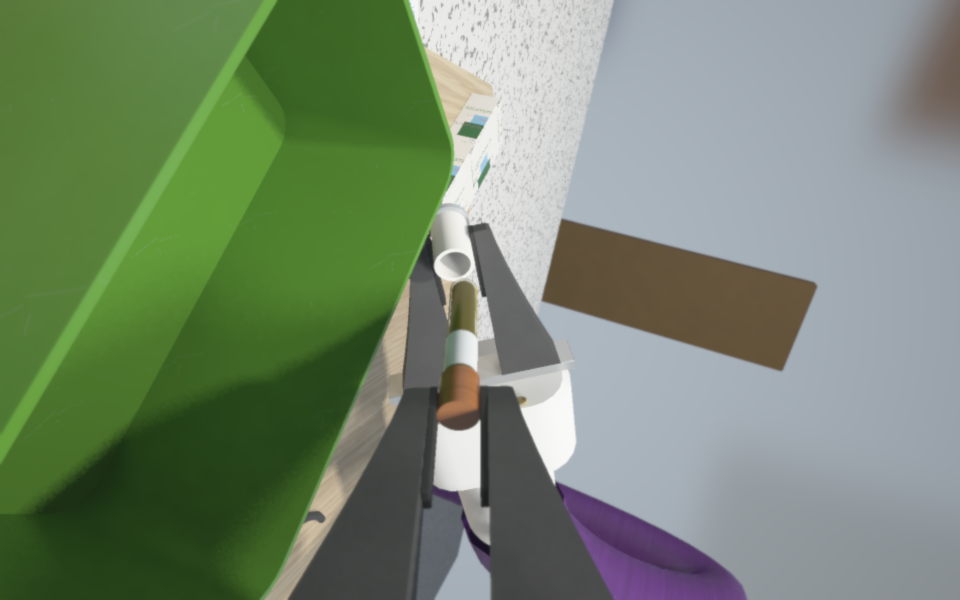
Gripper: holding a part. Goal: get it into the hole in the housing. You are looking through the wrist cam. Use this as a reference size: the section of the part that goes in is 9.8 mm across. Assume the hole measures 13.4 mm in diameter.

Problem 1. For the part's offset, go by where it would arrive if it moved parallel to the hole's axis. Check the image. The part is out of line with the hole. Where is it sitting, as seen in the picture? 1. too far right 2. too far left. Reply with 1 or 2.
1

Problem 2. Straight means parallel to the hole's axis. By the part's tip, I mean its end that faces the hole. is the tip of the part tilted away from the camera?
yes

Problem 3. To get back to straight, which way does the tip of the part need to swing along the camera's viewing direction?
Toward the camera

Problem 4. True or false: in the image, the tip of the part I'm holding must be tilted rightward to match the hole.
False

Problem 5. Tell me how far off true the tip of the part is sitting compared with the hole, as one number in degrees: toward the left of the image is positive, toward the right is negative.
-7°

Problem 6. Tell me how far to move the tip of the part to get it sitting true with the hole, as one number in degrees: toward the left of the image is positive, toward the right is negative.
7°

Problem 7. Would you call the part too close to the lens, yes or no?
Yes

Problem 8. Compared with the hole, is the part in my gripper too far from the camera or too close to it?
It's too close to the camera.
